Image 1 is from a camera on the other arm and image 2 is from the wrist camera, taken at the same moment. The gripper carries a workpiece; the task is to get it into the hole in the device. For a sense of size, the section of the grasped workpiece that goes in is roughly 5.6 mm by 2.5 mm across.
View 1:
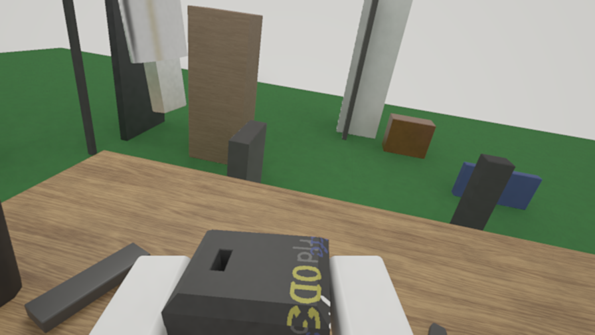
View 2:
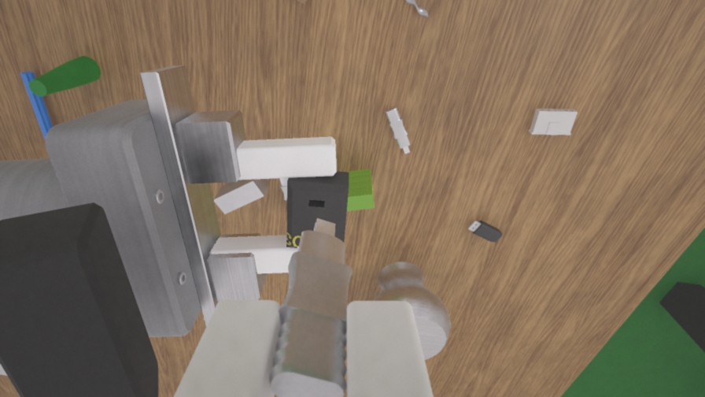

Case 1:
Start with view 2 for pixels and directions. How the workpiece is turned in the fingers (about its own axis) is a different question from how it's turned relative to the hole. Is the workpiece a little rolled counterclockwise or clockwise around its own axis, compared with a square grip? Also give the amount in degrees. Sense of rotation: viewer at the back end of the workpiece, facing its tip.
19° clockwise
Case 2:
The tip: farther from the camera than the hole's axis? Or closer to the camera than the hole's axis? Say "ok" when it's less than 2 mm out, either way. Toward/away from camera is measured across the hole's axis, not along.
Closer
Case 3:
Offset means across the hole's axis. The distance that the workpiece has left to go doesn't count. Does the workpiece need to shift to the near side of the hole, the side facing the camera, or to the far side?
far
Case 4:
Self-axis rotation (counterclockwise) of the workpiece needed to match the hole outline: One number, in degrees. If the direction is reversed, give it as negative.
15
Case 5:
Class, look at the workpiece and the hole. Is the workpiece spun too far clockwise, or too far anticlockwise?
clockwise
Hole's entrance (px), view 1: (221, 259)
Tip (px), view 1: (170, 108)
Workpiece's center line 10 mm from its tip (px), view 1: (160, 47)
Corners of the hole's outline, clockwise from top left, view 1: (219, 249), (232, 250), (224, 270), (209, 269)
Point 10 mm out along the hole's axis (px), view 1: (216, 217)
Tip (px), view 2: (325, 224)
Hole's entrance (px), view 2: (316, 203)
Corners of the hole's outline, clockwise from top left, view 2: (308, 199), (324, 201), (324, 207), (308, 206)
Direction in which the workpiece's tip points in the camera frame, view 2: [0.02, -0.42, 0.91]
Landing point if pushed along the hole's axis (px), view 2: (329, 185)
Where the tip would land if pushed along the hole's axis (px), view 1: (192, 242)
